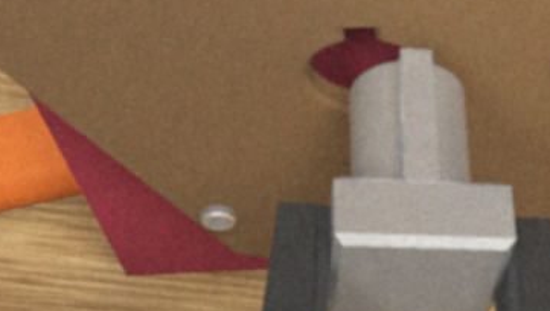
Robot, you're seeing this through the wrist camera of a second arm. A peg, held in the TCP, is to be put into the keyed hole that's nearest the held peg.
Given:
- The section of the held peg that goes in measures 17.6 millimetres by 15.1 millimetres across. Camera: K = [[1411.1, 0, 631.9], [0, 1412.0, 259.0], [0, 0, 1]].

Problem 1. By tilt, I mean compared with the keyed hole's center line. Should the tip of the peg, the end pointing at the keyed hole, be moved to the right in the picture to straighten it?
Yes
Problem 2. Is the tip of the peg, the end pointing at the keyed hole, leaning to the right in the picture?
No
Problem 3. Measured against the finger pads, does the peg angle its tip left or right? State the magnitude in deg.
left, 2 deg
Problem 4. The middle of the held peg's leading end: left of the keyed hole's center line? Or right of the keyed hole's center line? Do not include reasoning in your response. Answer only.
right
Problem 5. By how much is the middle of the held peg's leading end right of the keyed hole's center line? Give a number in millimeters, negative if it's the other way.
5.3
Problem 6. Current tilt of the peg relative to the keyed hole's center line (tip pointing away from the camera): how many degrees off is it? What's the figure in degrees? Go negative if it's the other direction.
1
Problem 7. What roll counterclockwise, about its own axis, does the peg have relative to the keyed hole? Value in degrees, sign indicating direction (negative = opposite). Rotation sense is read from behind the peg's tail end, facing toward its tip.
-11
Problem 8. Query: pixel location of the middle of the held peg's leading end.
x=407, y=96
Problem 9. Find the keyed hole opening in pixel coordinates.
x=366, y=78
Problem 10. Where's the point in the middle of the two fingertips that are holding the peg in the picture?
x=414, y=229
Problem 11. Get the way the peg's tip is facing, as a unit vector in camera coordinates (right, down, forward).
[-0.12, -0.86, 0.50]
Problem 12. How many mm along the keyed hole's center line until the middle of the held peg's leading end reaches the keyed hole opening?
3.2 mm
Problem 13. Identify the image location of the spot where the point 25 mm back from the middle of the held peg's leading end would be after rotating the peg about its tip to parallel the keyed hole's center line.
x=409, y=260
